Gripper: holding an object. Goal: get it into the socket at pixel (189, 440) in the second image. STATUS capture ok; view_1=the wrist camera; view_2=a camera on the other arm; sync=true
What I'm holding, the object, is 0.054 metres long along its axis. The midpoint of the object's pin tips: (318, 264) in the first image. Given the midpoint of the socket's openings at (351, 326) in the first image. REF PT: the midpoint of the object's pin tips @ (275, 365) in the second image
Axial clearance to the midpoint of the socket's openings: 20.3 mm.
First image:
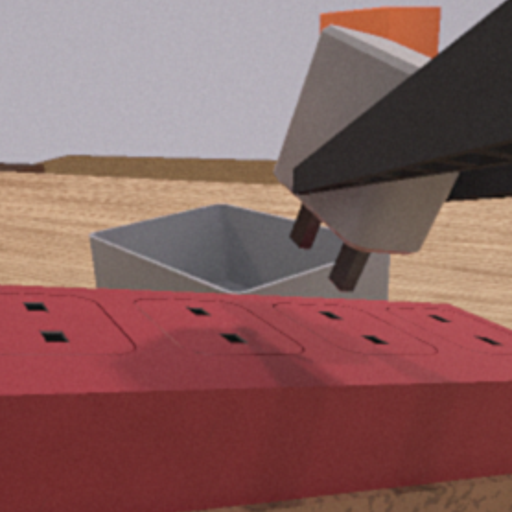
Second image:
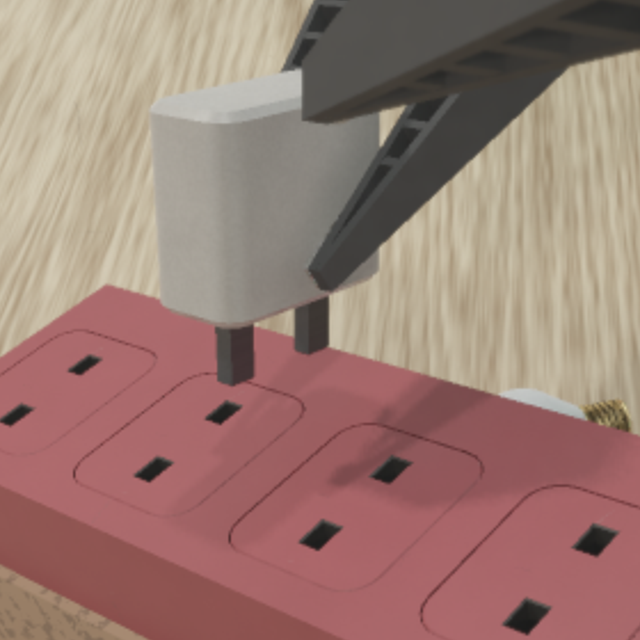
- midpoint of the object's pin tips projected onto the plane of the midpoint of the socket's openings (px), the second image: (295, 446)
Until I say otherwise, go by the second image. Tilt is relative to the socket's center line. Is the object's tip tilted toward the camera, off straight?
Yes.
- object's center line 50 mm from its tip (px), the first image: (398, 72)
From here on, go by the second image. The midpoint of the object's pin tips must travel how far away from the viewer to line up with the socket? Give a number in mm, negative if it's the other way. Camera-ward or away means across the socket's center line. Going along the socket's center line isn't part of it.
13.1
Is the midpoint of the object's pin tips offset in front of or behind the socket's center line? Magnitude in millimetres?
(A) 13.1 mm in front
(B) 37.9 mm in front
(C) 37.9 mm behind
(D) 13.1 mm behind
A
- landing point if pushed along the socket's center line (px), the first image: (302, 335)
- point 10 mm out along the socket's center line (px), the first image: (359, 295)
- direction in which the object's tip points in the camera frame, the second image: [0.02, 0.91, 0.42]
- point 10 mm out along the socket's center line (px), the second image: (177, 402)
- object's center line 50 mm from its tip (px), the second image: (268, 111)
